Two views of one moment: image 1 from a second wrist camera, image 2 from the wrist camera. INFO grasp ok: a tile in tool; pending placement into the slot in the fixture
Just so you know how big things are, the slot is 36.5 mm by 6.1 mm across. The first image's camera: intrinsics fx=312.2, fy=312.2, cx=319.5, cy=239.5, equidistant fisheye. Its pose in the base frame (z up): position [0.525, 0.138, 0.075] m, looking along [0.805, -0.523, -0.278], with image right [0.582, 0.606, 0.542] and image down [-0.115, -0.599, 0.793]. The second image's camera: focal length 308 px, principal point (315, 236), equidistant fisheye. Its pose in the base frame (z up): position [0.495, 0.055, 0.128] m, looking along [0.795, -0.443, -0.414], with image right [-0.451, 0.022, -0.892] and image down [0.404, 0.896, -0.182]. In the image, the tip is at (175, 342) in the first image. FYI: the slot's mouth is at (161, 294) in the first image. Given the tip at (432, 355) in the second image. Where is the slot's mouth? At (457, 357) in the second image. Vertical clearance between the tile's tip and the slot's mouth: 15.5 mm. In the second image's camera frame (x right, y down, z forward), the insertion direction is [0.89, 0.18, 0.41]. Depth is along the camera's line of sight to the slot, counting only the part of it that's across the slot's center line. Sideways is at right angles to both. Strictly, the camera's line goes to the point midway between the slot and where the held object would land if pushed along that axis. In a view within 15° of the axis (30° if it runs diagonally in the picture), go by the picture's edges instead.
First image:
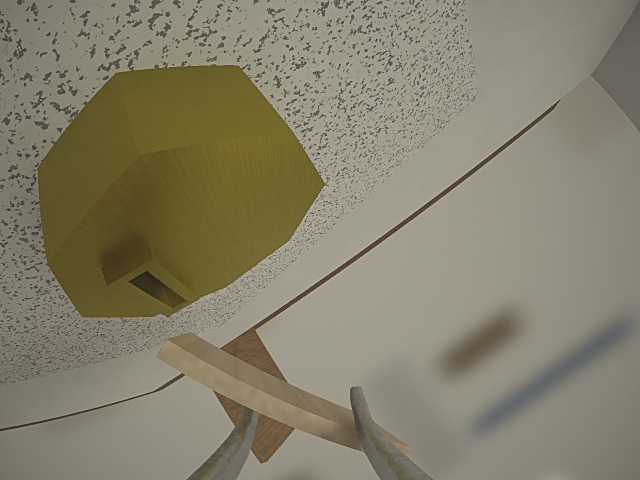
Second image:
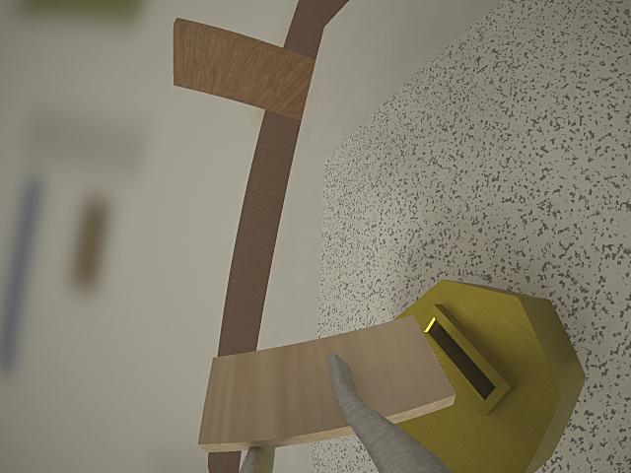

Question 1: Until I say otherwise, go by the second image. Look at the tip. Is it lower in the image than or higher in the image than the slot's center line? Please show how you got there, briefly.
Tip at (432, 355), slot at (457, 357)
Gap along the axis ≈ 15.5 mm
Pushed straight in, it lands at (461, 352)
Its miss has a component of 4.6 px toward the top of the picture
Scale that way ≈ 2.8 px/mm
Offset = 4.6 / 2.8 = 1.6 mm
=> Higher
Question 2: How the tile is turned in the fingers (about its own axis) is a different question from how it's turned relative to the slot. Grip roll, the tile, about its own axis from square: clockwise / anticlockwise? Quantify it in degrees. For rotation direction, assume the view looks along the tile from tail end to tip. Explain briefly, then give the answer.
Across its tip, its midline runs from (413, 320) to (455, 399)
Square in the fingers, that would run from (414, 336) to (456, 381)
So it's rolled about 23° clockwise
=> Clockwise, 23 degrees
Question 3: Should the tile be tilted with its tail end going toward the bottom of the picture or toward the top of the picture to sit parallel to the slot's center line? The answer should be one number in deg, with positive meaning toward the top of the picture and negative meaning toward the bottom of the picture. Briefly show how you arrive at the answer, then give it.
Tip at (432, 355)
50 mm back along its center line: (275, 393)
If it were straight, that would be at (279, 360)
The difference has a component of 37.4 px toward the bottom of the picture
At about 3.6 px/mm, that's 37.4 / 3.6 = 10.4 mm
Its tail end leans asin(10.4 / 50) = 12° that way, so its tip points toward the top of the picture
=> 12
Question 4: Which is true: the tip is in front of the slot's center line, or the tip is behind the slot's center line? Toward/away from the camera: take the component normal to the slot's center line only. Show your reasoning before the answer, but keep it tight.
The second image: tip at (432, 355), slot at (457, 357)
The first image: tip at (175, 342), slot at (161, 294)
Let g be the gap along the axis, d the offset away from the second image's camera, and s the offset downward in the second image
s ≈ -1.6 mm
In the second image it looks 8.0 mm out along the axis: 0.61 g + 0.79 d + 0.01 s = 8.0
In the first image it looks 14.6 mm out along the axis: 0.93 g + 0.17 d - 0.33 s = 14.6
Solving: g = 15.5 mm, d = -1.8 mm
=> In front
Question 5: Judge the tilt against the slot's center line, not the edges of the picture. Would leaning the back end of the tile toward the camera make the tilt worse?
No
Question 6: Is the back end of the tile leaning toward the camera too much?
No
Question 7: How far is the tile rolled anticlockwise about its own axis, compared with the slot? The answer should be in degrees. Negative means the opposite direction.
1
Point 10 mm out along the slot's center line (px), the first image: (174, 322)
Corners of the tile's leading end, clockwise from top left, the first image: (165, 338), (190, 331), (183, 344), (156, 357)
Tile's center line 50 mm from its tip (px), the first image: (322, 415)
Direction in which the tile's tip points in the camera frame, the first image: [-0.87, -0.49, -0.10]
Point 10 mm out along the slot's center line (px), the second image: (439, 359)
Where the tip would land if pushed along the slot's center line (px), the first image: (155, 297)
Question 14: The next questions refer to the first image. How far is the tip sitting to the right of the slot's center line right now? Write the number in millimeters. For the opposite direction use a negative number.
-2.3
